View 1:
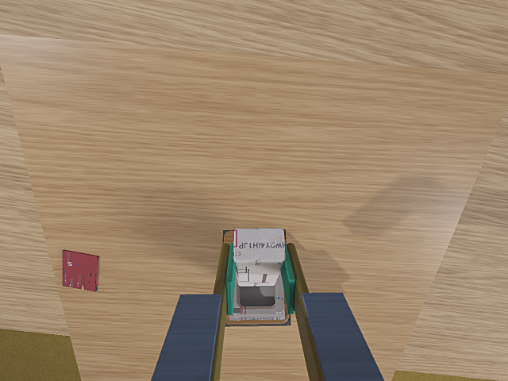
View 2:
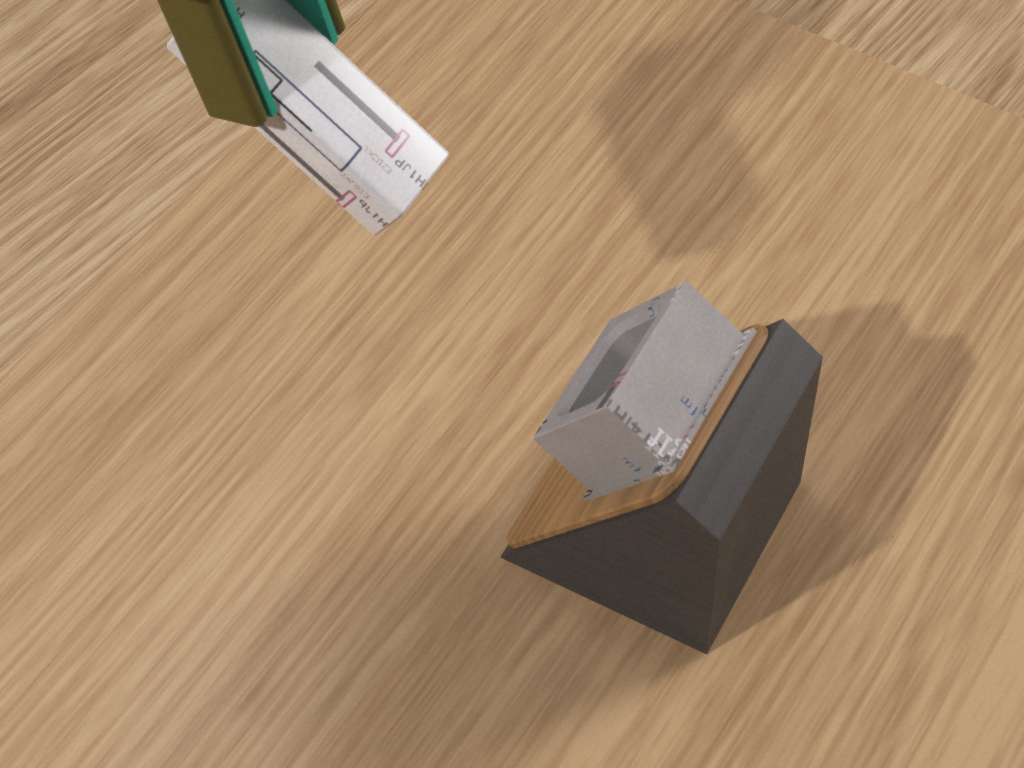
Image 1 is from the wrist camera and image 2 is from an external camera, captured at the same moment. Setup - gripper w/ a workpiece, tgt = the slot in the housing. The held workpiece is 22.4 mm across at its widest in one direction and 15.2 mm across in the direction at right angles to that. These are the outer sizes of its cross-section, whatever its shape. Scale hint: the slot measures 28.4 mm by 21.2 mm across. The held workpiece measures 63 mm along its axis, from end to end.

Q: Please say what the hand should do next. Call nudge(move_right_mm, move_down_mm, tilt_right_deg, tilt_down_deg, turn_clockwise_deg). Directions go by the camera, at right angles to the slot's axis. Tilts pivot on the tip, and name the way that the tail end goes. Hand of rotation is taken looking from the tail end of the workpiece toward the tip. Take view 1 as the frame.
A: nudge(1.8, 2.0, 0, 0, 0)
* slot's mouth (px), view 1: [257, 291]
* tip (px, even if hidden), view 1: [256, 273]
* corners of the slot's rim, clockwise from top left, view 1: [239, 277], [275, 277], [276, 305], [239, 306]
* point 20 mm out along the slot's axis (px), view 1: [258, 287]
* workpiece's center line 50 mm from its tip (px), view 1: [258, 251]
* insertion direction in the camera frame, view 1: [-0.01, 0.45, 0.89]
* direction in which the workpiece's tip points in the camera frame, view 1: [-0.01, 0.46, 0.89]
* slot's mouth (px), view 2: [608, 360]
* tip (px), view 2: [412, 195]
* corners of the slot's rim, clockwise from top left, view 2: [611, 329], [659, 306], [604, 392], [557, 413]
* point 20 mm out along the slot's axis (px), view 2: [548, 304]
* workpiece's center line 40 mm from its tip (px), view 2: [281, 75]
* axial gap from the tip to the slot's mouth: 60.9 mm
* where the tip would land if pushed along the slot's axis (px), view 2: [600, 367]
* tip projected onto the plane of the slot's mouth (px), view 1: [255, 288]
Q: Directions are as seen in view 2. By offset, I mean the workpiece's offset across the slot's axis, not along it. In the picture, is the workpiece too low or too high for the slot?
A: It's too low in the picture.
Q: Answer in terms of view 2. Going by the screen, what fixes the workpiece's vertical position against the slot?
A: Bring it higher
